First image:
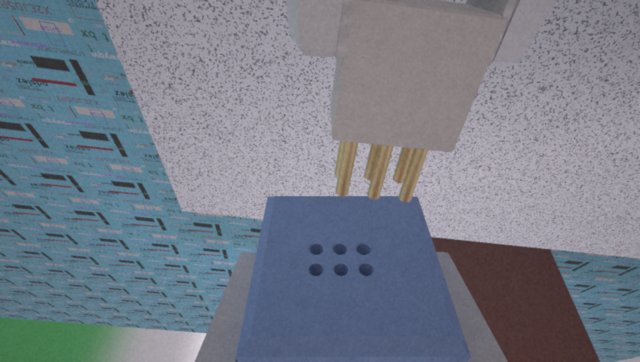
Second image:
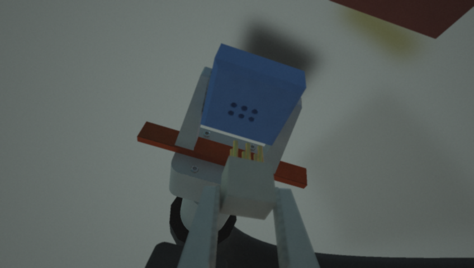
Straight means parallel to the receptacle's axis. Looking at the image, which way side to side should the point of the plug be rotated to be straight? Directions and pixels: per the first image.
Right
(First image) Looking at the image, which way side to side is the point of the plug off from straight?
Left
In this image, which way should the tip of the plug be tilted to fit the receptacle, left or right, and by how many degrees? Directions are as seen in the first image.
Right, 6 degrees
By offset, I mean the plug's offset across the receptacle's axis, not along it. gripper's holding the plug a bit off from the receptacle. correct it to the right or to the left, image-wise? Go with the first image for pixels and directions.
to the left
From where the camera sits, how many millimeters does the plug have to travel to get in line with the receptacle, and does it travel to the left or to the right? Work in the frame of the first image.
4.4 mm, to the left
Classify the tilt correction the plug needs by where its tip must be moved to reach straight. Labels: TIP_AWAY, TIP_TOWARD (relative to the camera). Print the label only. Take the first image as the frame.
TIP_AWAY
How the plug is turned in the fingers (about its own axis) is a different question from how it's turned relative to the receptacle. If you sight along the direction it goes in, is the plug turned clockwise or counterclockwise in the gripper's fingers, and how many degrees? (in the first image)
Clockwise, 14 degrees
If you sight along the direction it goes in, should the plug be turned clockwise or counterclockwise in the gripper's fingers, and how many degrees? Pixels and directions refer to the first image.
Counterclockwise, 14 degrees
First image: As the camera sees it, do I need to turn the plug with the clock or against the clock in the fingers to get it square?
against
